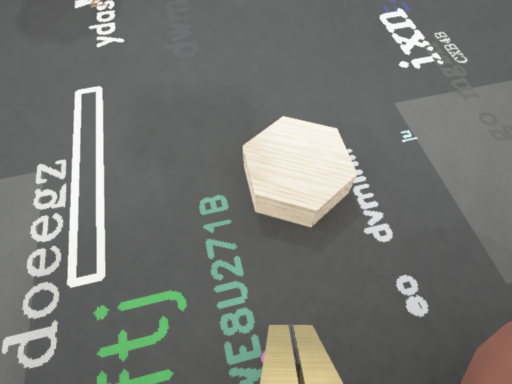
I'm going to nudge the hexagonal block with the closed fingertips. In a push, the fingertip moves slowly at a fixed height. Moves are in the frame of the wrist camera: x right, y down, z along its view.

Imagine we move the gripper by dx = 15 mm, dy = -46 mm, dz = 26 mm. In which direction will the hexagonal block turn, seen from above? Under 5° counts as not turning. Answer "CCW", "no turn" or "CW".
CCW

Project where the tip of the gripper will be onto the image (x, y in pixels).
[320, 189]

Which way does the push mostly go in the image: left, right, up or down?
up
